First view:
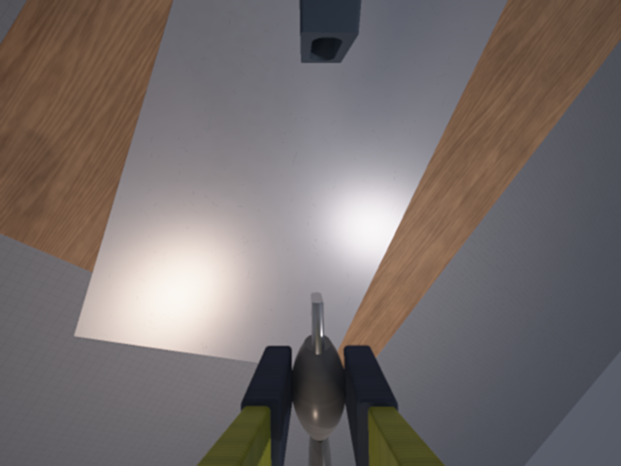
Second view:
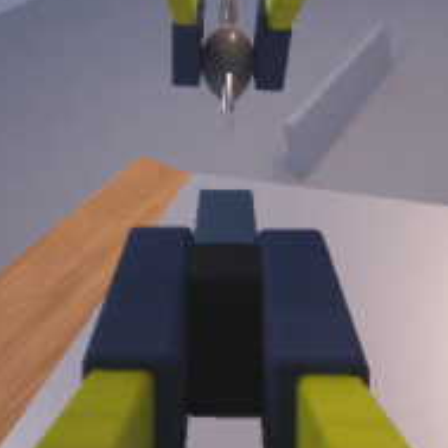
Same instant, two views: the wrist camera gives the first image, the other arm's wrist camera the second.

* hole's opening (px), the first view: (324, 50)
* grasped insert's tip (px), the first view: (316, 297)
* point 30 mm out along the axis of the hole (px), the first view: (320, 199)
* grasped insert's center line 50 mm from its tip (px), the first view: (319, 442)
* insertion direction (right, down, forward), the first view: [0.00, -0.89, -0.47]
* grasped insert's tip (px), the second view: (227, 124)
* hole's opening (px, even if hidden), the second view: (225, 241)
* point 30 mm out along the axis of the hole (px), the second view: (226, 169)
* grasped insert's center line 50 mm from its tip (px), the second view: (227, 27)
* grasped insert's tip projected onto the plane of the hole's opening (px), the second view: (228, 250)
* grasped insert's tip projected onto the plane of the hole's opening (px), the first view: (321, 53)

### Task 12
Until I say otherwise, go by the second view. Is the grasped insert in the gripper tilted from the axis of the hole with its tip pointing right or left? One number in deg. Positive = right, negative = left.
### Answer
0

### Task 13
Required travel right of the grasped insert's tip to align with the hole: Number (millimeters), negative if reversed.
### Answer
-0.5

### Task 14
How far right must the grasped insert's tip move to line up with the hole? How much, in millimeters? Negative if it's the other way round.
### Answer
-0.5

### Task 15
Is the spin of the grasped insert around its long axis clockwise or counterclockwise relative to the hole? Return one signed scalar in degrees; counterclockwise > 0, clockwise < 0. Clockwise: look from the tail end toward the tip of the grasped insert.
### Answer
0

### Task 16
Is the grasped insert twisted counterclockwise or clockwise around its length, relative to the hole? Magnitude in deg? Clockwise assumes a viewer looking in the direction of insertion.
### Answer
0°

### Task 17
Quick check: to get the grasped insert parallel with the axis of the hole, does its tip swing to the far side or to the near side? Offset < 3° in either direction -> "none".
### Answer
near side

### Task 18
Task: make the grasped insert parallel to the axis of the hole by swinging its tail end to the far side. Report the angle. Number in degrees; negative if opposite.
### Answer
28

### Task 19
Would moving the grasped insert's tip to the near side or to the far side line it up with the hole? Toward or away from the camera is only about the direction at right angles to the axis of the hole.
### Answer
near side

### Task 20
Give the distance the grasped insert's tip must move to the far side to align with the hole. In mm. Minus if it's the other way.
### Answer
-1.5

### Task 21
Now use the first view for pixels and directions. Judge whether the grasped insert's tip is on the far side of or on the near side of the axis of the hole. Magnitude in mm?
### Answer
far side, 1.5 mm

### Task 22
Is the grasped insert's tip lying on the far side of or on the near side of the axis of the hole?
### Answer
far side
